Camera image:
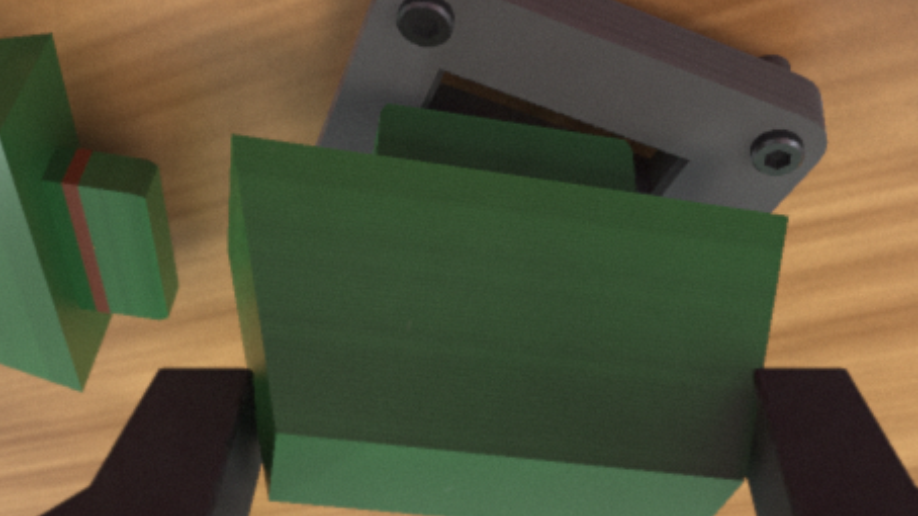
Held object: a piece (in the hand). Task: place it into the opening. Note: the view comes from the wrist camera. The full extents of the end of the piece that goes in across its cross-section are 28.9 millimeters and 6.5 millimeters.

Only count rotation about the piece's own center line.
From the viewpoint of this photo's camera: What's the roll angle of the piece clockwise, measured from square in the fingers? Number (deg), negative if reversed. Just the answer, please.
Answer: 12
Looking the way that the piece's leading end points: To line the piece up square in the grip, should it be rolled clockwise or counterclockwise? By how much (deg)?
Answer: 12° counterclockwise
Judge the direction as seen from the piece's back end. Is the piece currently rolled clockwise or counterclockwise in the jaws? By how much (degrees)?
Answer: 12° clockwise
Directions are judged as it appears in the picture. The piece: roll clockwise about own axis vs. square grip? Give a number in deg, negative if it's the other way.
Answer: 12
